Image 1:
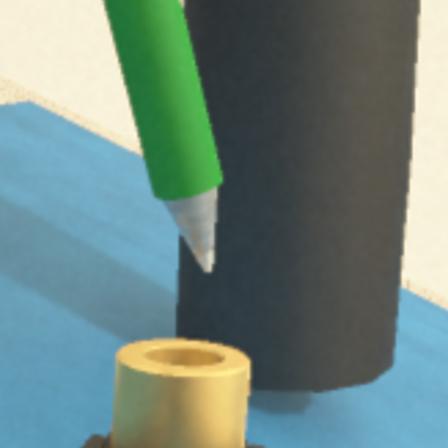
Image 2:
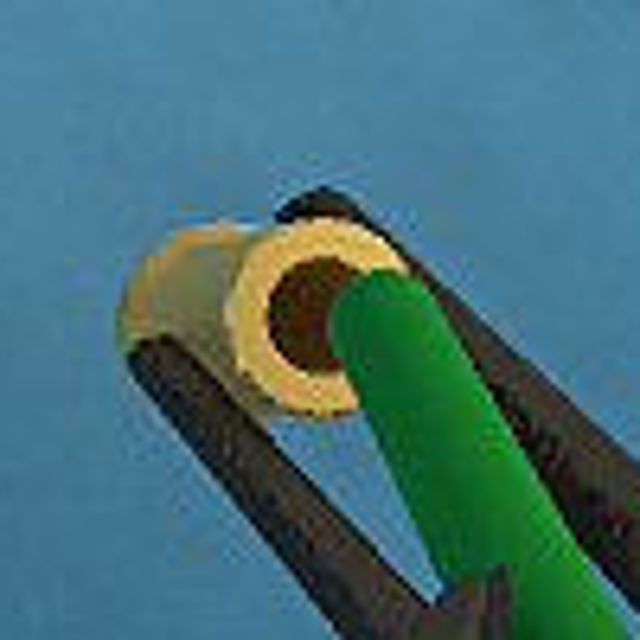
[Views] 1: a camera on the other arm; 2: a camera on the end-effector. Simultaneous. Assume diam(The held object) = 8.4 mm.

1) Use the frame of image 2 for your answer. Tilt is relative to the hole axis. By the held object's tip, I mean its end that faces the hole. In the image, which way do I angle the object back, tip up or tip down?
Tip down

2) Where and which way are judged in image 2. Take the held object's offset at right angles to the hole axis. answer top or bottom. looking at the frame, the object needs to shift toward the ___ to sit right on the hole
bottom

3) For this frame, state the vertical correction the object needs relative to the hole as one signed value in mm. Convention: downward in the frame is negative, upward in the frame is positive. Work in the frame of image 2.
-3 mm

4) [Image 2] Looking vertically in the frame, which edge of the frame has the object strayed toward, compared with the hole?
The top edge

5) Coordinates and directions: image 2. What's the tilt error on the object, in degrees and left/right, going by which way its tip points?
4° right

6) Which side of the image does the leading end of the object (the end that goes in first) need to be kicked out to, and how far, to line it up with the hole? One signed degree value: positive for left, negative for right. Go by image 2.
4°

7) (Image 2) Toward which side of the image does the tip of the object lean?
Right
